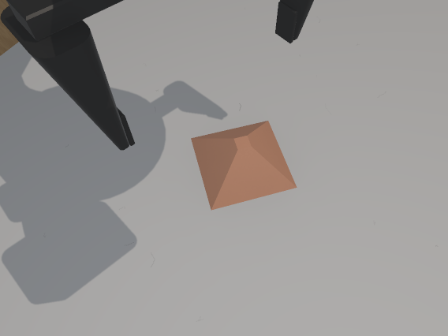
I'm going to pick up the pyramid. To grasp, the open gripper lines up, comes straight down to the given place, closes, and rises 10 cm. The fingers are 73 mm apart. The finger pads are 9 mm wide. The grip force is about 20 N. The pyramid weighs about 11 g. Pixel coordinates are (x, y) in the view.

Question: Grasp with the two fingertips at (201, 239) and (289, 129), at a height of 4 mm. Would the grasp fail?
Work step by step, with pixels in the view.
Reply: Way in: clear.
The fingers overlap it by 13 mm from their tips.
They meet a corner or a slope.
That's too steep for friction to hold.
Answer: Yes.
